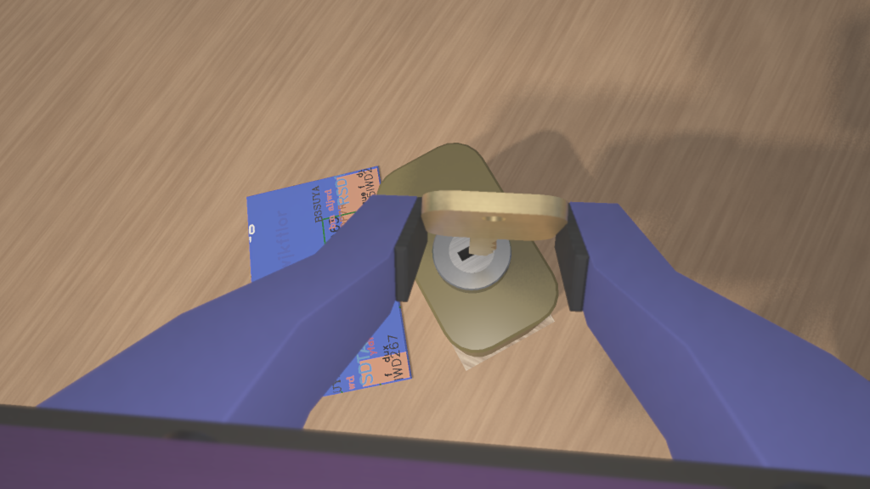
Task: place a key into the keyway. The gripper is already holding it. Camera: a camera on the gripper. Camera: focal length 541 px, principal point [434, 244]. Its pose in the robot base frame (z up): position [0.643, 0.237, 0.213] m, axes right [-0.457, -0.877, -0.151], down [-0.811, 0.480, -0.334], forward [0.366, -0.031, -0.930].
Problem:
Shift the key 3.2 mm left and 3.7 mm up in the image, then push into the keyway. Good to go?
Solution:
Not yet. Tilt the key's back end 2° left and 4° up in the image, pivoting on its tip. Roll it 32° counterclockwise, as seen from its back end. Then make that move, and slide it straight in.
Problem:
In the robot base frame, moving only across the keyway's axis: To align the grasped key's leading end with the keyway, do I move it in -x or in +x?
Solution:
+x
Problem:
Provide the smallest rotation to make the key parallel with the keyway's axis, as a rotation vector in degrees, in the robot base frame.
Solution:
[0, 5, 0]
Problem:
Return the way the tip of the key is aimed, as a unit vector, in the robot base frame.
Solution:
[0.21, 0.00, -0.98]
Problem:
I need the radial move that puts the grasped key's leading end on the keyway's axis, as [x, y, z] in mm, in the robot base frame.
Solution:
[4.7, 1.1, 0.6]
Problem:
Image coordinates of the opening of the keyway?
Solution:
[471, 250]
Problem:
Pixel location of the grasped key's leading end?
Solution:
[482, 251]
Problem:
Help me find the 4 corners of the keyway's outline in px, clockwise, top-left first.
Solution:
[457, 252], [480, 239], [486, 248], [462, 261]
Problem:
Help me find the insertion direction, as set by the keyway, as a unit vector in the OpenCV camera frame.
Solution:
[0.09, 0.22, 0.97]
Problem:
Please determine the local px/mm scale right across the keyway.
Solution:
3.4
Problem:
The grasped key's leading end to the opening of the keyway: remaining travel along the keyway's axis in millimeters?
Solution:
Unclear from nearly end-on: probably 11 to 27 mm. A look from the side would settle it.
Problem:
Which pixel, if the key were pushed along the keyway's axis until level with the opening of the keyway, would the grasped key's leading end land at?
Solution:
[482, 262]
